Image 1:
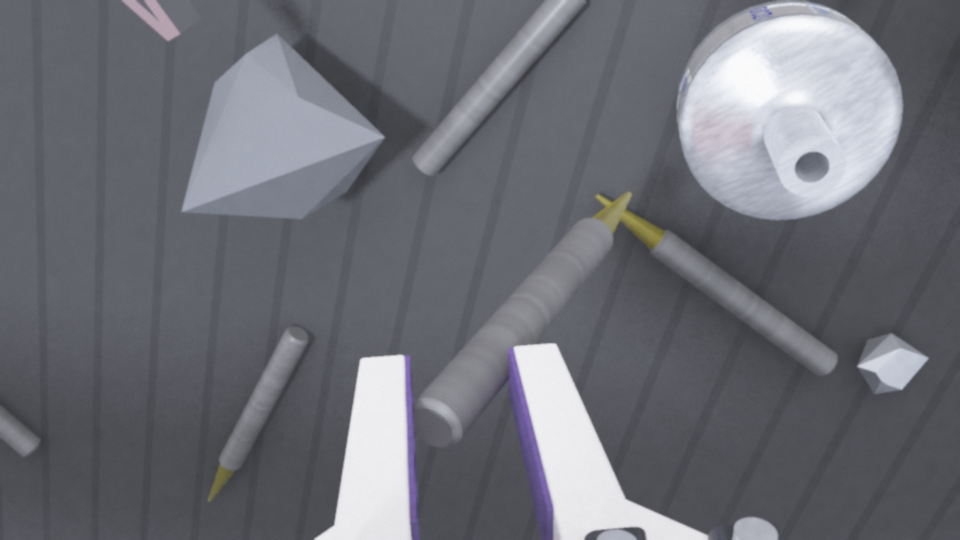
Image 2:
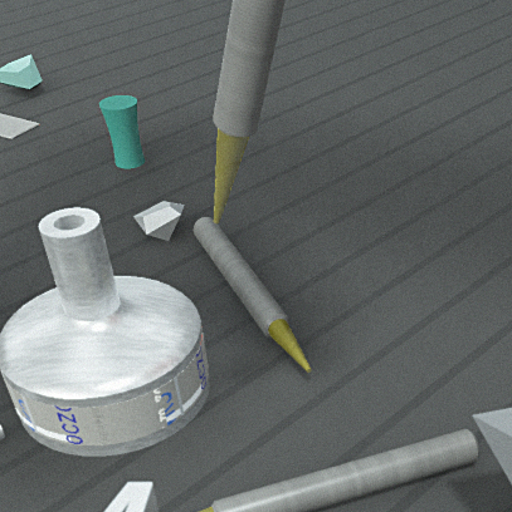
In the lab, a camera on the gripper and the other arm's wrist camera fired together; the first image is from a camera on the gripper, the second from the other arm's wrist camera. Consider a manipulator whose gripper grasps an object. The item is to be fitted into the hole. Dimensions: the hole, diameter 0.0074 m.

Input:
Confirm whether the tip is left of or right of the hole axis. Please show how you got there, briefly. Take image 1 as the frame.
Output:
Tip at (628, 194), hole at (812, 167)
Gap along the axis ≈ 7.4 mm
Pushed straight in, it lands at (628, 182)
Its miss has a component of 181.2 px left
Scale that way ≈ 4.61 px/mm
Offset = 181.2 / 4.61 = 39.3 mm
So: Left
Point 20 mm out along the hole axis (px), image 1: (830, 201)
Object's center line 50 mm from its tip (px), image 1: (541, 297)
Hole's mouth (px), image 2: (69, 222)
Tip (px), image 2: (216, 221)
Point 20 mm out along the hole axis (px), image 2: (46, 139)
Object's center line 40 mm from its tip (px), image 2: (251, 40)
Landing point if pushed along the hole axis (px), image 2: (220, 251)
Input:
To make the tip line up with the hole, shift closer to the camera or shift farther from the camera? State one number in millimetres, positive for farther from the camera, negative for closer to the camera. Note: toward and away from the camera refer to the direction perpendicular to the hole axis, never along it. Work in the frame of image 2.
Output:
23.7
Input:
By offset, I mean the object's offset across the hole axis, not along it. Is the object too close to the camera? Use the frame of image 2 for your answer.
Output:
Yes.
